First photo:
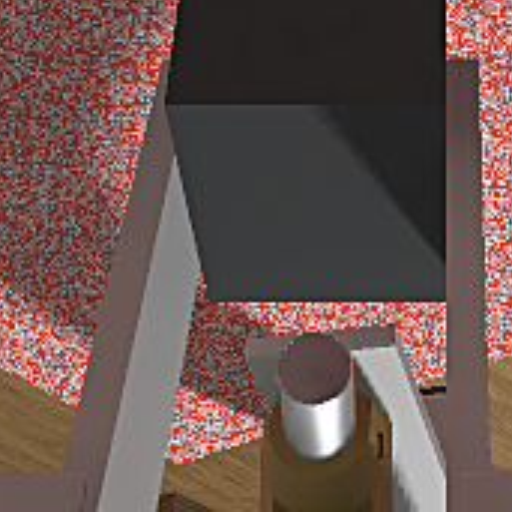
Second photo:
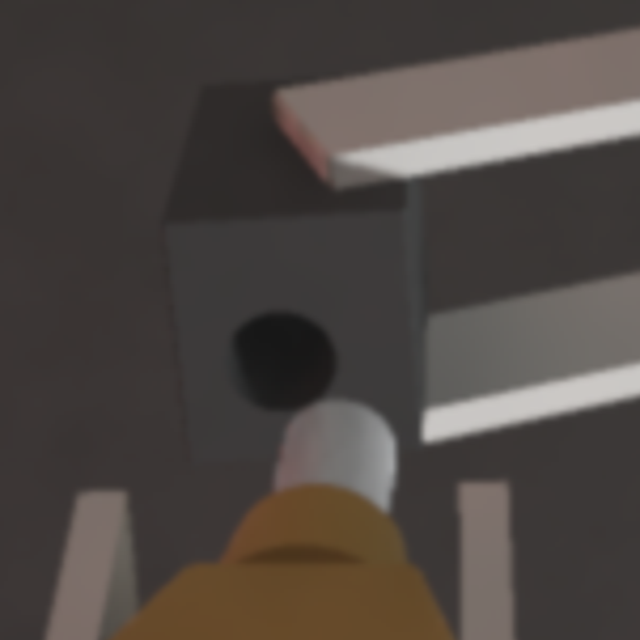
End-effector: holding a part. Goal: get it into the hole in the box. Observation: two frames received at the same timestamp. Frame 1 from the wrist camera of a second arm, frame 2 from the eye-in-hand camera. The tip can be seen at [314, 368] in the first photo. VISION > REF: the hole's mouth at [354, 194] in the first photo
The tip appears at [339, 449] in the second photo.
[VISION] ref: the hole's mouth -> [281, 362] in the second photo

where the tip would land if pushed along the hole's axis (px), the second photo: [353, 303]
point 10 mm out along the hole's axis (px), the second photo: [273, 414]
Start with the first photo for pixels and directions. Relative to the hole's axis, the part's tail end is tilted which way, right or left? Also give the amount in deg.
left, 1 degree
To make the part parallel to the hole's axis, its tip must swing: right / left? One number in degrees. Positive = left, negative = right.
1
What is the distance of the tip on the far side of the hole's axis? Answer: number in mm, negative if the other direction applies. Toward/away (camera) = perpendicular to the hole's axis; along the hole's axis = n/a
-6.0
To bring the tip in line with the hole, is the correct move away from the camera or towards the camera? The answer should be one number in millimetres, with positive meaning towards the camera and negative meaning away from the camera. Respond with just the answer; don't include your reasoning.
-6.0
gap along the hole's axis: 26.7 mm
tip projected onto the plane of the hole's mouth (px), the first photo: [299, 254]
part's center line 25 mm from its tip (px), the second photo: [308, 621]
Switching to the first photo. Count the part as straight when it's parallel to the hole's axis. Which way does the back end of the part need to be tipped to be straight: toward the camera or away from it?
The back end needs to be tipped toward the camera.
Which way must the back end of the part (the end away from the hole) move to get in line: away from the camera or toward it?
Toward it
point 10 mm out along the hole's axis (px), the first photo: [357, 241]
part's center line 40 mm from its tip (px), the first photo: [325, 490]
